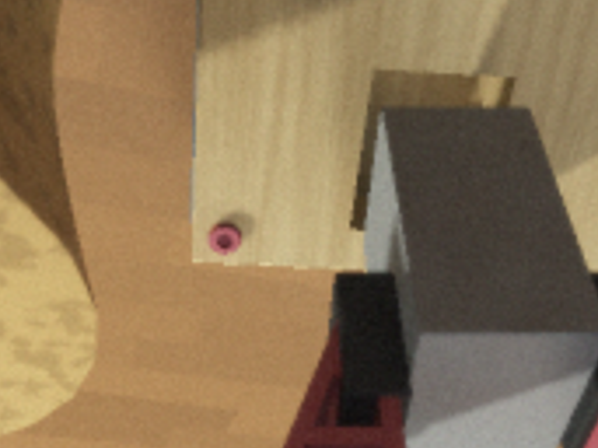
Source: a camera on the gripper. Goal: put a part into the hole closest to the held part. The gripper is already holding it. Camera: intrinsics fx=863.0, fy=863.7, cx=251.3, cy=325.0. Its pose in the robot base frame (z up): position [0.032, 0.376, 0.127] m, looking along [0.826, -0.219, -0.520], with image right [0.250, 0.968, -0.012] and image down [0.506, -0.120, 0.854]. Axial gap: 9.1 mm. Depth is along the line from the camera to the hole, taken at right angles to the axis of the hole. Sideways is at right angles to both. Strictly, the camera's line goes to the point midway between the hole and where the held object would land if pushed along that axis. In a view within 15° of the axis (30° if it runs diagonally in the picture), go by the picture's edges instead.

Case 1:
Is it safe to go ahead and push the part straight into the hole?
Not yet. Swing the part's tail end 7° right and 12° towards the camera, pivoting on its tip. Turn it 4° clockwise, as seen from its tail end. Then guide it straight in.
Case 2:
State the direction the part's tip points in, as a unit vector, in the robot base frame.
[0.17, -0.06, -0.98]
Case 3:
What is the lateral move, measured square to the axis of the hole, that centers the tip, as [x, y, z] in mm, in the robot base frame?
[0.3, -0.1, 0.2]
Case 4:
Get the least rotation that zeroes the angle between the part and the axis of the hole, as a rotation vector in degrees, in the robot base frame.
[-4, -13, 0]
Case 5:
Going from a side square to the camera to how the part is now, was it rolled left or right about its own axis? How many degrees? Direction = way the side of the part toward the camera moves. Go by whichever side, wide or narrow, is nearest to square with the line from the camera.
right, 19°
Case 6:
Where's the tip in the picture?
[439, 179]
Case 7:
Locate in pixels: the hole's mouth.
[428, 157]
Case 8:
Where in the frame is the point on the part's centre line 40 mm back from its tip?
[487, 390]
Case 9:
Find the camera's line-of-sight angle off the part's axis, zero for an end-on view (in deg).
41°
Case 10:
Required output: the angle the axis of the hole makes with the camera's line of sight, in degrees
27°
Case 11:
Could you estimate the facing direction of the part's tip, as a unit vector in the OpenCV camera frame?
[0.00, -0.75, 0.66]
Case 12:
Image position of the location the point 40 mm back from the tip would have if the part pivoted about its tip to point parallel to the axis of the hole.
[508, 331]
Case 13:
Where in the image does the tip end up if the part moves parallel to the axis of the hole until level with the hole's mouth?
[428, 155]
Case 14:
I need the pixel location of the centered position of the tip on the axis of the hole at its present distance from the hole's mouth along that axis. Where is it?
[439, 182]
